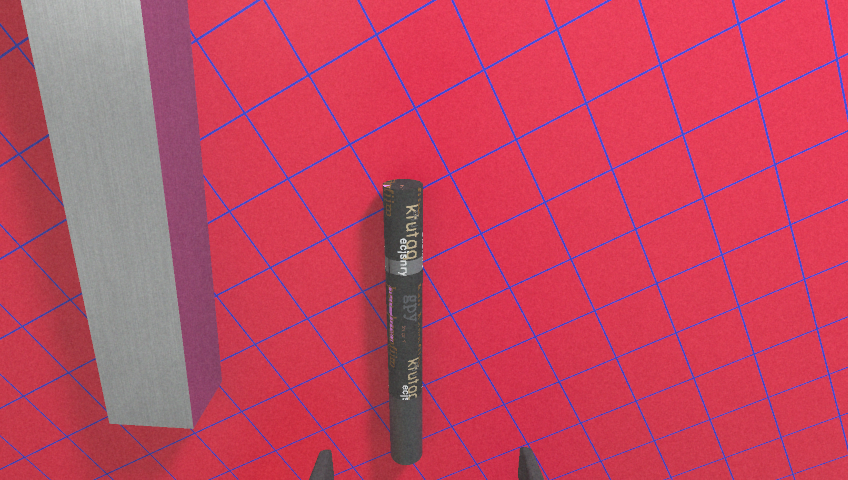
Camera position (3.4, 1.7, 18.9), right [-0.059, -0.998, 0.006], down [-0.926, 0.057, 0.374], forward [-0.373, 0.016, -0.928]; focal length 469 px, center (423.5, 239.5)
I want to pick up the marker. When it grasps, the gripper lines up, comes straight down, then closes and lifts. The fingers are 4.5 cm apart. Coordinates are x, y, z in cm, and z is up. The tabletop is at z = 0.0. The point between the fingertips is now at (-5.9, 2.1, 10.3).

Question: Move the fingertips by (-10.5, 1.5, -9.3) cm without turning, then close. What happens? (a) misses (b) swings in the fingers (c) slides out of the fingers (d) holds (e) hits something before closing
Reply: a

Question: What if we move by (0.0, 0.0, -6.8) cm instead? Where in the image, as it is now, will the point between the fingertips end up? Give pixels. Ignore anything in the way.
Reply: (424, 316)

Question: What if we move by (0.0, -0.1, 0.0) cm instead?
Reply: (431, 462)

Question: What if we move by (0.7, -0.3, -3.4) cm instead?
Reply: (433, 352)

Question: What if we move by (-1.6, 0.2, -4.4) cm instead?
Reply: (421, 392)

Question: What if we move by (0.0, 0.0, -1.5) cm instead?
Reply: (425, 418)

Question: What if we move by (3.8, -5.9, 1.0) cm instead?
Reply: (726, 336)
